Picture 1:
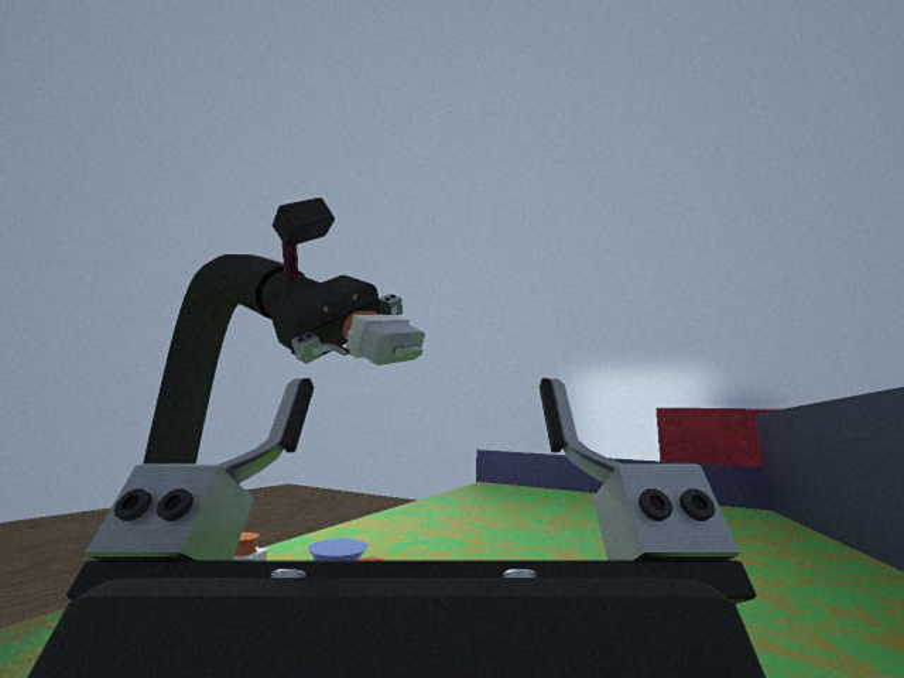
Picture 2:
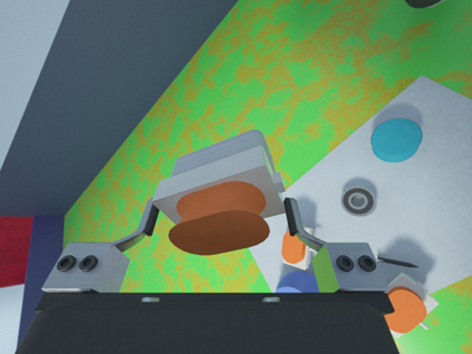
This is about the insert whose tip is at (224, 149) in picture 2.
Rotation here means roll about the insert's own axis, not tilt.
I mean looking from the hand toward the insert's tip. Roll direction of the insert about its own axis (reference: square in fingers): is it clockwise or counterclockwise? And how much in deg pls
Counterclockwise, 23°

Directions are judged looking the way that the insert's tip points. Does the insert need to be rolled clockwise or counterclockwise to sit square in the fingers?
Clockwise
